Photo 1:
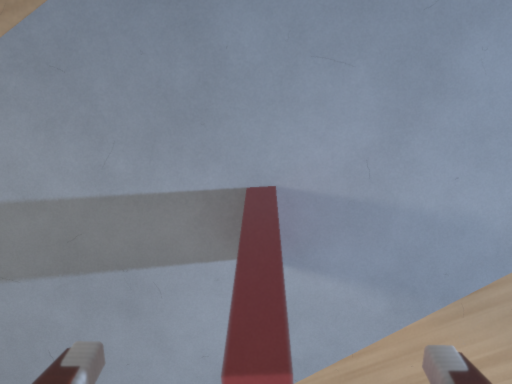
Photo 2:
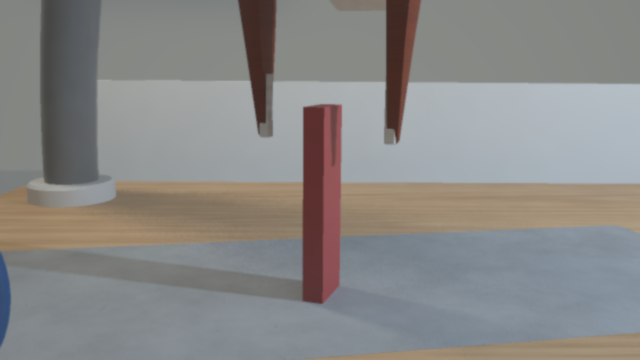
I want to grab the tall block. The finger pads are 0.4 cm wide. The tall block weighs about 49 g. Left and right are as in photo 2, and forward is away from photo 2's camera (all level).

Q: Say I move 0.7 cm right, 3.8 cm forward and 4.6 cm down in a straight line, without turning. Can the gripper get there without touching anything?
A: Yes.
